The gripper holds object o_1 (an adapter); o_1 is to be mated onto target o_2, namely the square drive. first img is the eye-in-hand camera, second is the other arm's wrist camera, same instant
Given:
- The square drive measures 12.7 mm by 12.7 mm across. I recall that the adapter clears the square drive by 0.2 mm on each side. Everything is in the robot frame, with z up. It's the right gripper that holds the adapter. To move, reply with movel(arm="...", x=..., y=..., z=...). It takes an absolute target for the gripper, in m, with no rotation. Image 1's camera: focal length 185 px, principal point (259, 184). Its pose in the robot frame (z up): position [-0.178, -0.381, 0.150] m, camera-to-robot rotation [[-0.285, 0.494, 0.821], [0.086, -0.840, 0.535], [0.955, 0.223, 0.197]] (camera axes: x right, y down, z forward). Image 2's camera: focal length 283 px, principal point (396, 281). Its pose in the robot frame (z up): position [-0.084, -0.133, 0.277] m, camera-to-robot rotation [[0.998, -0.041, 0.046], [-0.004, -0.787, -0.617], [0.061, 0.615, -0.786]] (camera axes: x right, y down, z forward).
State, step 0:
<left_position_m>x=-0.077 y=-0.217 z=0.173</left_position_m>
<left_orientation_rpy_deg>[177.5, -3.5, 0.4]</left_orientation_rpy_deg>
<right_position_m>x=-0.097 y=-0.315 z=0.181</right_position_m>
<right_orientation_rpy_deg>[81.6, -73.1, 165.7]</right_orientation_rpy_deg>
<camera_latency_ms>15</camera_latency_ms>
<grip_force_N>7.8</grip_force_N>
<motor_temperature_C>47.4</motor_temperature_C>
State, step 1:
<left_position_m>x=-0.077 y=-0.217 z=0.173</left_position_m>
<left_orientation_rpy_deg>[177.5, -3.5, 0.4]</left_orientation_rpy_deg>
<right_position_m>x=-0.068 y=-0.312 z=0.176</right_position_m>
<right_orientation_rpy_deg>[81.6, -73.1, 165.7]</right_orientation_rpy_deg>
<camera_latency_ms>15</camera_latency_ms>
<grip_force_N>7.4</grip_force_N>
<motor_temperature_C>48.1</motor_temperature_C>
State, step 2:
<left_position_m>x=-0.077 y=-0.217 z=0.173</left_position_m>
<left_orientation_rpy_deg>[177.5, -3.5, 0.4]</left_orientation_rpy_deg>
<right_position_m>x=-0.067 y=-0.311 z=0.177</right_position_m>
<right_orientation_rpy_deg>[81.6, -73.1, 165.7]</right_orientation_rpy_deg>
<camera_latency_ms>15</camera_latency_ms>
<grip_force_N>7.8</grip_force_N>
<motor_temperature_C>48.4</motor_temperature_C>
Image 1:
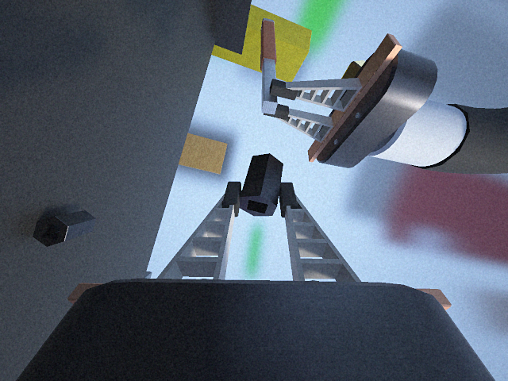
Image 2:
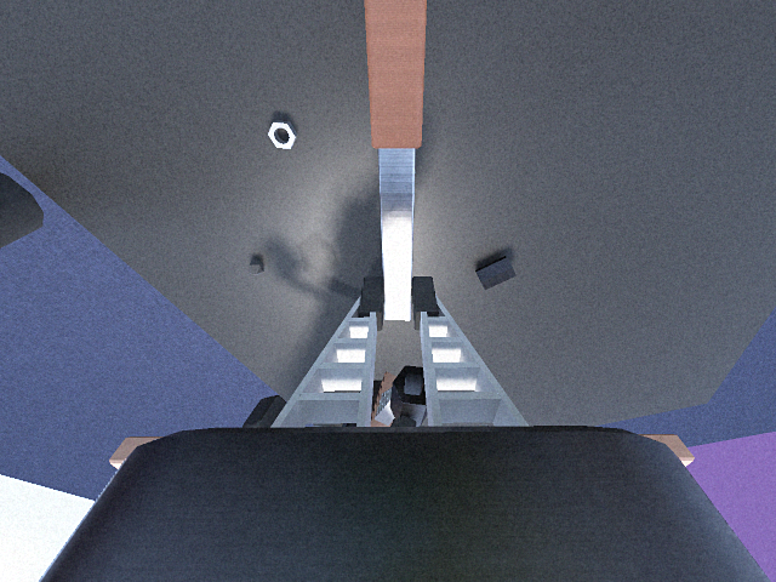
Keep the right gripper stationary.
movel(arm="right", x=-0.067, y=-0.311, z=0.177)

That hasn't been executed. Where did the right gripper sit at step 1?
x=-0.068 y=-0.312 z=0.176

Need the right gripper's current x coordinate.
-0.067
